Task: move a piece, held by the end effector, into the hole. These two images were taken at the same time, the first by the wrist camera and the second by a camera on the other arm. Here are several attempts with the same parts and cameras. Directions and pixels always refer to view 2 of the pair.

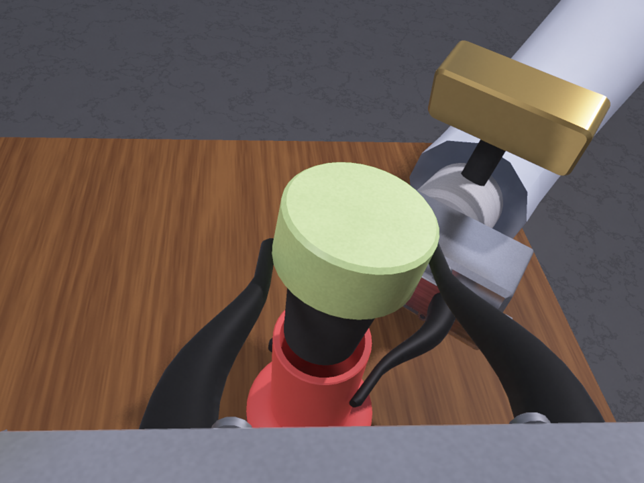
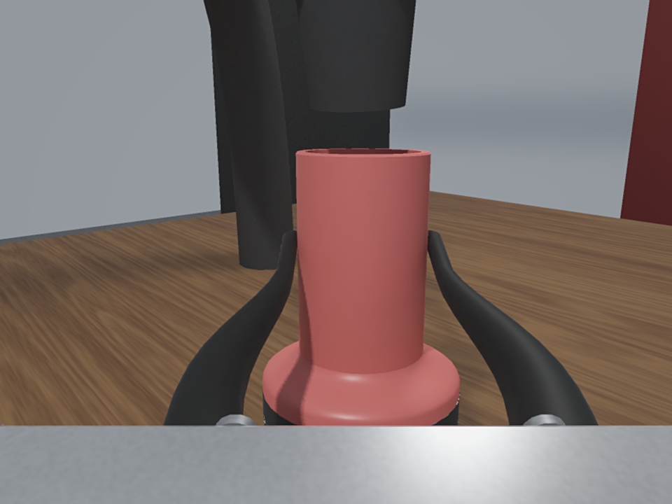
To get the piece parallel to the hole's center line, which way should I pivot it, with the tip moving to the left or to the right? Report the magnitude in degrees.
left, 2°

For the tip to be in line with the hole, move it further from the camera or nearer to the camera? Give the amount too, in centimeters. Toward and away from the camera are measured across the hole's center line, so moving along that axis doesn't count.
nearer, 0.4 cm
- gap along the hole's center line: 1.0 cm

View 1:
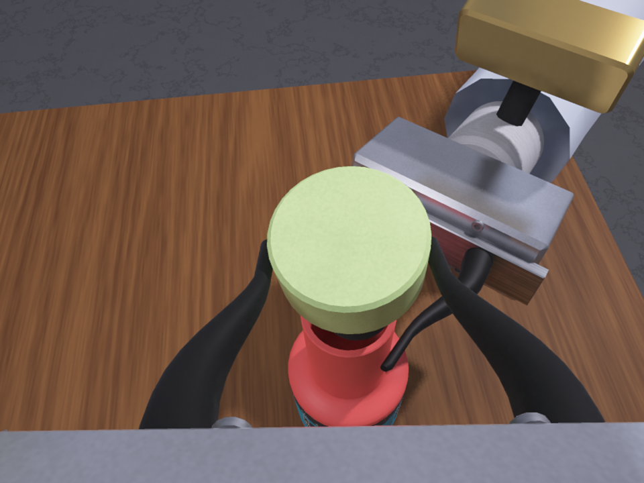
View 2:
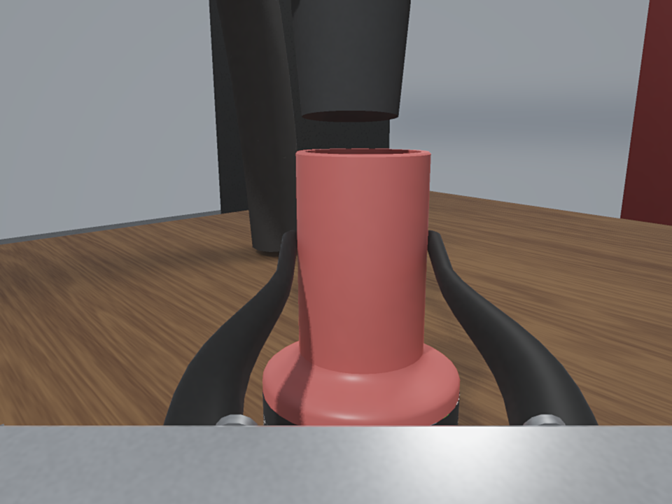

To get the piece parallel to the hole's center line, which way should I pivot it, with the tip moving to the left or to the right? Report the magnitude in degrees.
0°

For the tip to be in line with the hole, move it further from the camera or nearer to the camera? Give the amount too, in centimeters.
0.0 cm
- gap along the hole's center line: 0.7 cm

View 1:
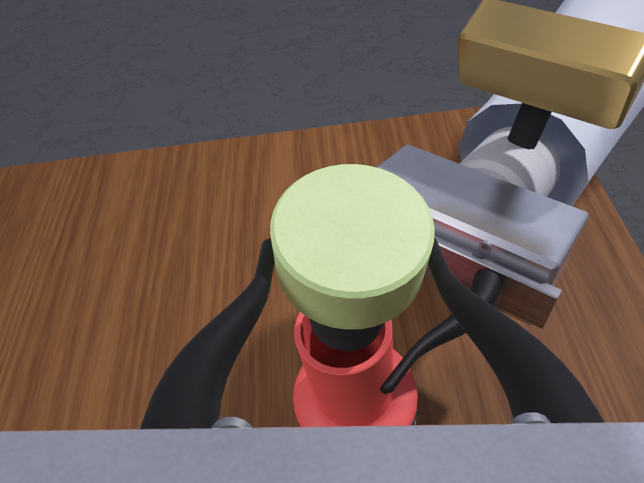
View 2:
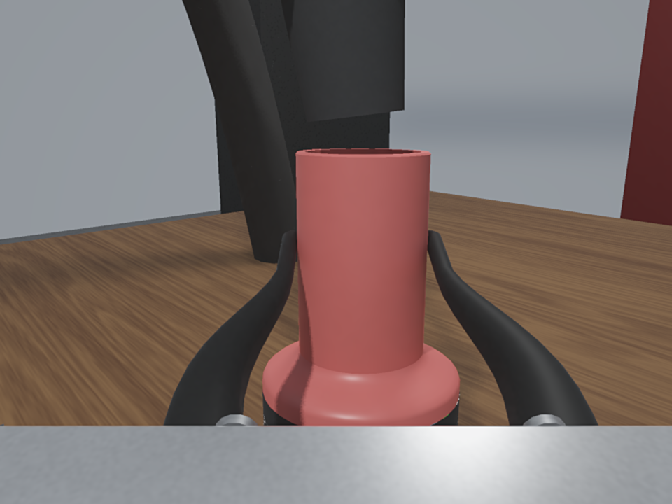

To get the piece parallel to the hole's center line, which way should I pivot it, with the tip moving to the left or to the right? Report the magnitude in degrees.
left, 7°

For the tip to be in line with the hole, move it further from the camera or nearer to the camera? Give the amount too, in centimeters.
further, 0.1 cm
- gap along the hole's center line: 0.8 cm

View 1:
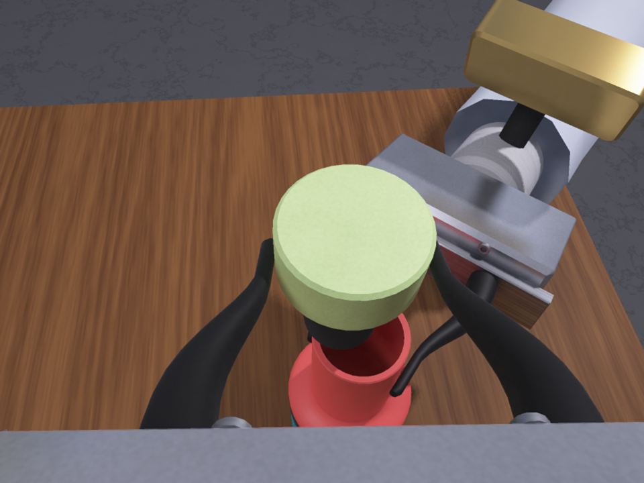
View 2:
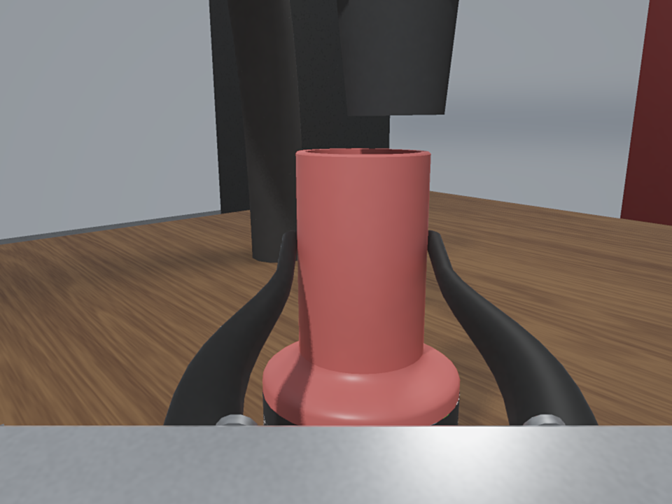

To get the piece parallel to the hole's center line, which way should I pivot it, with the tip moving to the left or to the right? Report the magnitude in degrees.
left, 1°

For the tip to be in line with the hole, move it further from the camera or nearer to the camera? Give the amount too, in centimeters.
nearer, 0.2 cm
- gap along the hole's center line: 0.8 cm
